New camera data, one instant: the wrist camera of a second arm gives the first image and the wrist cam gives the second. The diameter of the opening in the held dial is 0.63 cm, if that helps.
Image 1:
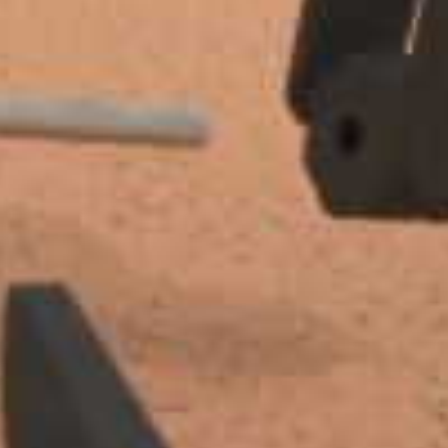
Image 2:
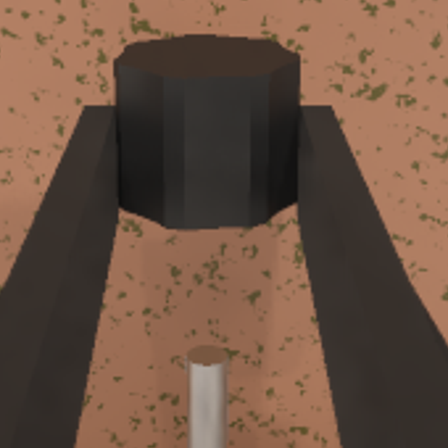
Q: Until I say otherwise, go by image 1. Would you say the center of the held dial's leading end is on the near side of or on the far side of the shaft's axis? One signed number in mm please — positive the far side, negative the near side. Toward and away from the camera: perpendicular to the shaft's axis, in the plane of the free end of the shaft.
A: 0.0
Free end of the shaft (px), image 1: (199, 128)
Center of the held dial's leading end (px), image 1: (349, 137)
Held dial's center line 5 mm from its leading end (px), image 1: (378, 138)
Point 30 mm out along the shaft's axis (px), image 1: (382, 139)
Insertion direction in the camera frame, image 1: [-0.96, -0.03, -0.28]
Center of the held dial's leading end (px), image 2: (207, 197)
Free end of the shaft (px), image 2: (207, 355)
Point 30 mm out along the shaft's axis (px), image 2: (207, 159)
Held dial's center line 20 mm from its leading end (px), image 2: (206, 57)
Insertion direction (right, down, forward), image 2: [0.00, 0.96, 0.28]
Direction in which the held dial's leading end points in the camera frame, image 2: [0.00, 0.96, 0.28]
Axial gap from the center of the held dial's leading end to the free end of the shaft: 24.4 mm
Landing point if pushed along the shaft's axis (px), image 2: (207, 355)
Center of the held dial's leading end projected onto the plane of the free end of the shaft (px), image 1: (199, 128)
